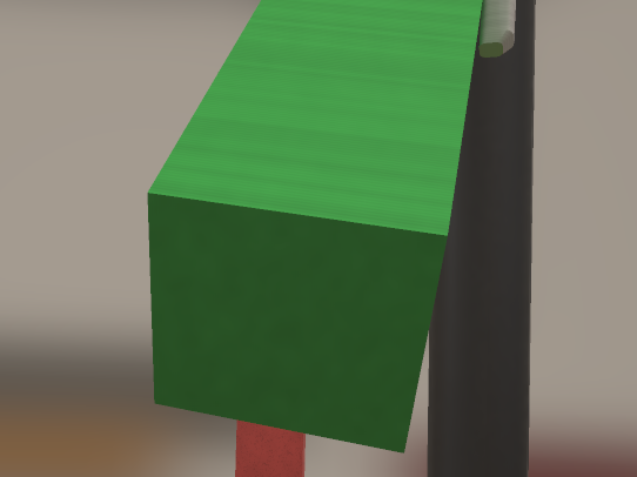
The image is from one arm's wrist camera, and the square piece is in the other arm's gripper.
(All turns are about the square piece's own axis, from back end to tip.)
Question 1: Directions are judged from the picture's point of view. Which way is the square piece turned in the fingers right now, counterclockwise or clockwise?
Clockwise

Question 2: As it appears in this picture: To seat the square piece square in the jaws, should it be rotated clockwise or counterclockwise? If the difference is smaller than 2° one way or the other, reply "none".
Counterclockwise
